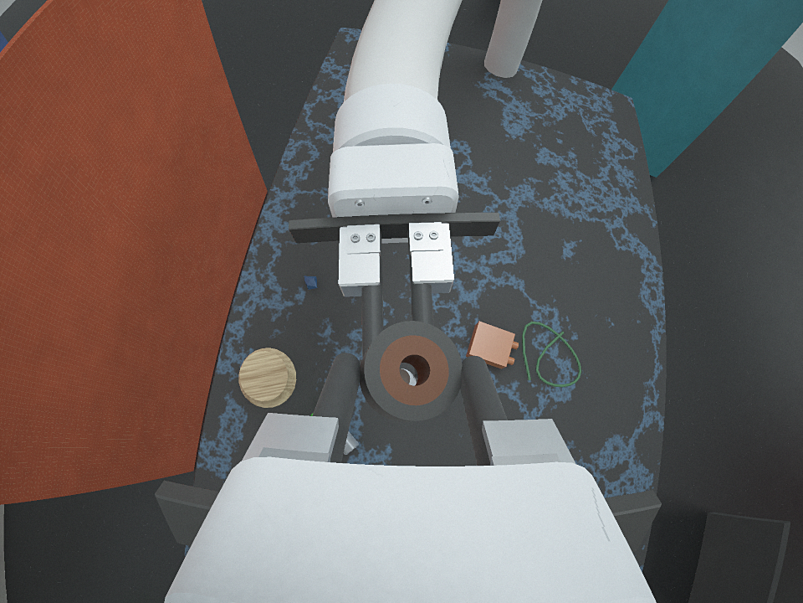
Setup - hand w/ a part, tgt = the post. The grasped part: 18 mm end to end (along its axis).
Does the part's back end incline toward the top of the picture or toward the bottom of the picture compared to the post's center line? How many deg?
Up, 1 degree

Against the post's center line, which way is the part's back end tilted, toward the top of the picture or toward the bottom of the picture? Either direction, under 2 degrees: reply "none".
none

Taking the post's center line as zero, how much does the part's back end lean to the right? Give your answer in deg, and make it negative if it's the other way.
12

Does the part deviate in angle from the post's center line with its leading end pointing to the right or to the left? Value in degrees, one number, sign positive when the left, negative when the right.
12

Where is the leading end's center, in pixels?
(404, 376)

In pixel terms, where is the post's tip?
(399, 378)

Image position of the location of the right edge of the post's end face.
(410, 378)

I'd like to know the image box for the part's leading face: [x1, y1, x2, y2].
[359, 332, 447, 421]

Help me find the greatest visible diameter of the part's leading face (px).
90 px

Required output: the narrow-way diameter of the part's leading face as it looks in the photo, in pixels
87 px

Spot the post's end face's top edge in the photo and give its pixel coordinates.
(399, 368)

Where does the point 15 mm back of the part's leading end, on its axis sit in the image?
(412, 371)

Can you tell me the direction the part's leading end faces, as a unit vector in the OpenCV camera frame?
[-0.21, 0.31, 0.93]

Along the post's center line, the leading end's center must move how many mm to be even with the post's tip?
Can't tell exactly from nearly end-on: probably 0 to 10 mm. A look from the side would settle it.

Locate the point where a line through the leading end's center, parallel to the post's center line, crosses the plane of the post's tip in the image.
(404, 378)

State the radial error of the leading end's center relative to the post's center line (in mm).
2 mm
